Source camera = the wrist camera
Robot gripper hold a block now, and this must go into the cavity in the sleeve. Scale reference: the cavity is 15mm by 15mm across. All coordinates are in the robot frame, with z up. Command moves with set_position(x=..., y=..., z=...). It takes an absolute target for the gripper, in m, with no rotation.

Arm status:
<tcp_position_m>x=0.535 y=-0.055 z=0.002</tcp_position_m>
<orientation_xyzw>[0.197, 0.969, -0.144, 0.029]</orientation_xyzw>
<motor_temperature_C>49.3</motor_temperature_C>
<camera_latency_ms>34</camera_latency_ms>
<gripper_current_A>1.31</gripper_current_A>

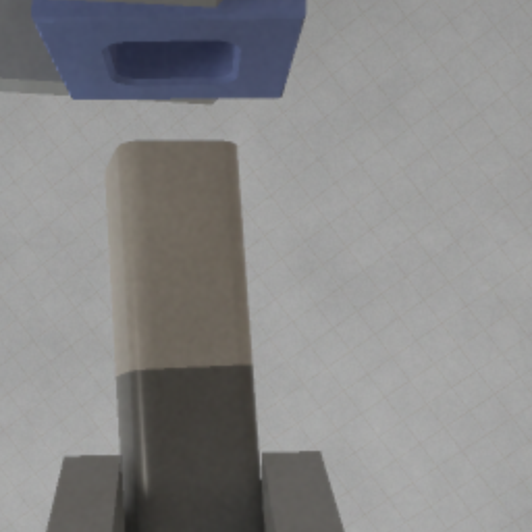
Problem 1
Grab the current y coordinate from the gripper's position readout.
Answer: -0.055 m
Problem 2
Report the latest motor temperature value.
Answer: 49.3 C
